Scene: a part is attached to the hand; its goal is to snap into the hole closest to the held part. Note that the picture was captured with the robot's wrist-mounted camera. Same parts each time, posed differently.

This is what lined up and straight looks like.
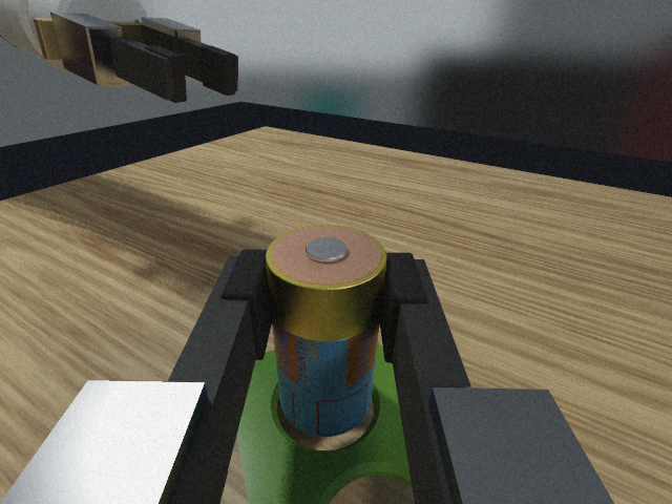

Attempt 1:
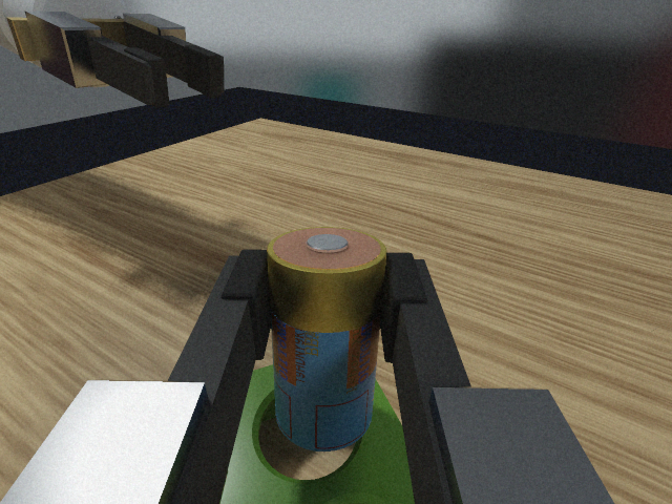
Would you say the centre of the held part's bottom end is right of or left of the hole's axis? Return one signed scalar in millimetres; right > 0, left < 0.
+5.8
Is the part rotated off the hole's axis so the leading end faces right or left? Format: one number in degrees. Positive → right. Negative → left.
-1
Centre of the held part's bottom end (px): (324, 409)
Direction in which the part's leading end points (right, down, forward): [-0.03, 0.92, 0.39]

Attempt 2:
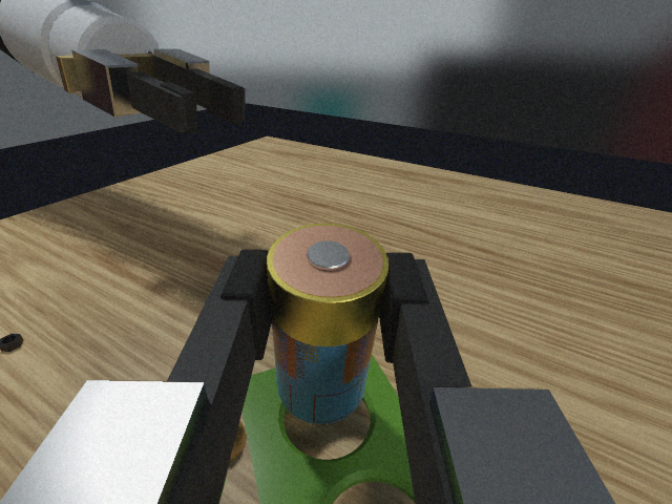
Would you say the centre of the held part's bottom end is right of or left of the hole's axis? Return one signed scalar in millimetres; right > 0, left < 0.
-2.3
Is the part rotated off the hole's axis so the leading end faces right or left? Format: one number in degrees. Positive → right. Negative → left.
-2
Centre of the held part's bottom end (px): (321, 380)
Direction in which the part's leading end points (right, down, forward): [-0.06, 0.78, 0.63]

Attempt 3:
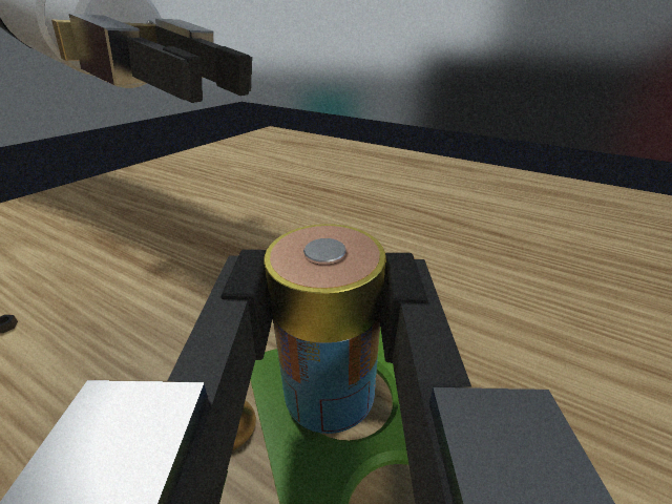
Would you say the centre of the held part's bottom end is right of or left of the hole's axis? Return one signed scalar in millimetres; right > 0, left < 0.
-6.1
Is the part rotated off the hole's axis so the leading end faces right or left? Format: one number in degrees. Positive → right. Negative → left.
+2
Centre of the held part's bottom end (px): (329, 390)
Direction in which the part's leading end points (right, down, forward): [0.01, 0.83, 0.56]

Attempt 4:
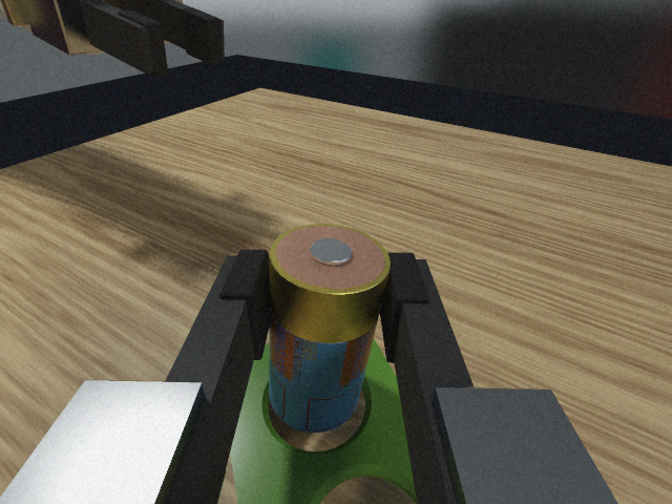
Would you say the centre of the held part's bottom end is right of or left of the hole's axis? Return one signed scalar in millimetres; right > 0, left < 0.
-0.9
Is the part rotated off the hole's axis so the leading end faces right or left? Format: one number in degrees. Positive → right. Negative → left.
-5
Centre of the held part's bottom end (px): (314, 389)
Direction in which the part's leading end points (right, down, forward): [-0.11, 0.82, 0.56]

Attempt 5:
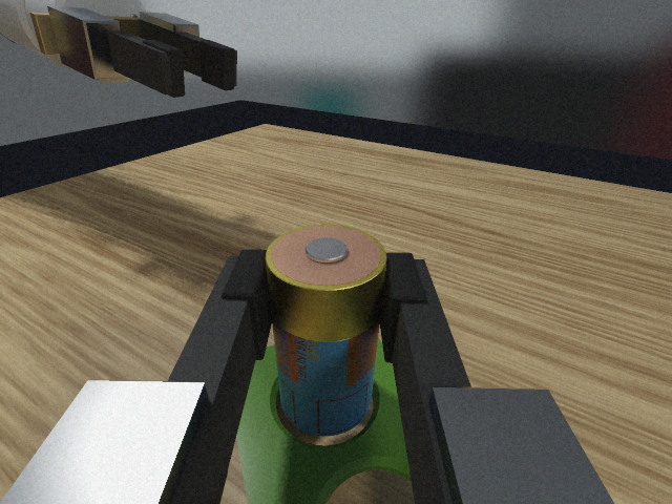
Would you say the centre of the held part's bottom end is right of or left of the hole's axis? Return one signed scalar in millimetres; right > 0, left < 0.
+0.4
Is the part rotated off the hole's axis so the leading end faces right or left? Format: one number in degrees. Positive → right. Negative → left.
0
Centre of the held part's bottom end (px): (326, 392)
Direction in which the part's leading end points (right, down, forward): [-0.02, 0.84, 0.54]

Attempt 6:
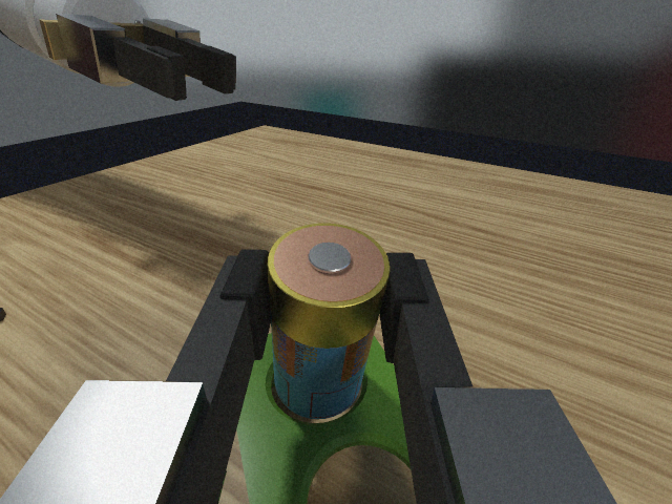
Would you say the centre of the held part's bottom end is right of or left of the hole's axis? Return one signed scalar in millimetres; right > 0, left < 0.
+0.5
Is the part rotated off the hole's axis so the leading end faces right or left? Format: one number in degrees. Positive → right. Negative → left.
-3
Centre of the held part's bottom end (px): (318, 376)
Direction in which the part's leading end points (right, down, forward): [-0.08, 0.75, 0.66]

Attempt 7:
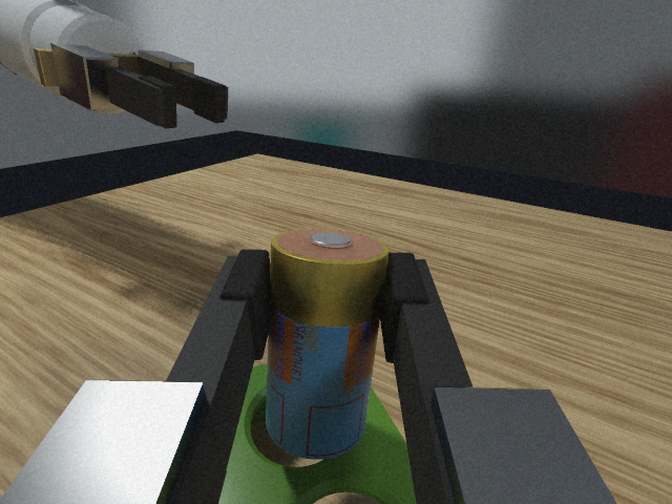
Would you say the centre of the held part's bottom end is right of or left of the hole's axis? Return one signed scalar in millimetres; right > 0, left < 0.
+5.8
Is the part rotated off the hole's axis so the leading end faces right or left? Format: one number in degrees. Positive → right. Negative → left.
-3
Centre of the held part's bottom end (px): (316, 417)
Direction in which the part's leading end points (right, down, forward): [-0.08, 0.95, 0.30]
